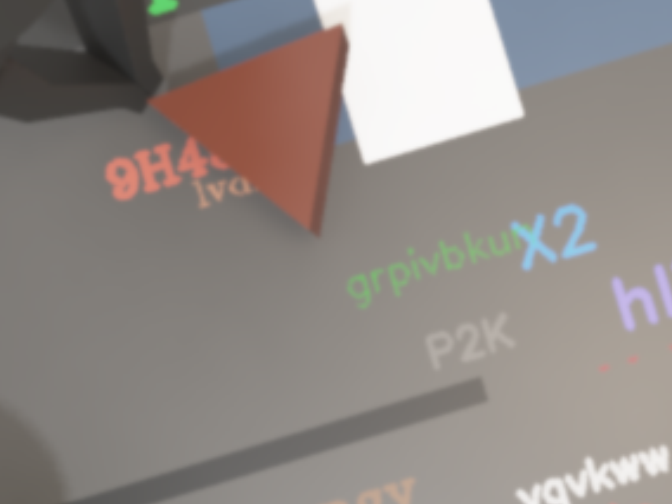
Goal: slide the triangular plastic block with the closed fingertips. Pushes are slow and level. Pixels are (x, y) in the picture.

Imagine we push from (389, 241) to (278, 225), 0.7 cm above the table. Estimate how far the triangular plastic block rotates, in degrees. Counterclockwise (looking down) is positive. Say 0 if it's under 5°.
-31
